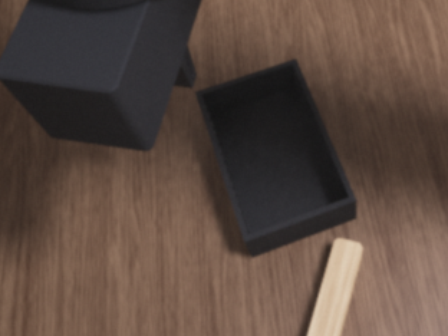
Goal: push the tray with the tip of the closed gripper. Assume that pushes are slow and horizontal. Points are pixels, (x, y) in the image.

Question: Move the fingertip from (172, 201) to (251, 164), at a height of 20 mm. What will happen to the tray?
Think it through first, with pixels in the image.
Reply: In the image, it goes mostly right.
The center of mass is at (275, 157). Projected to the push's height, it's at (274, 153).
The push's line passes through the center of mass.
Pushing right, through the center of mass, slides it with almost no turn.
Answer: It slides along with almost no turn.
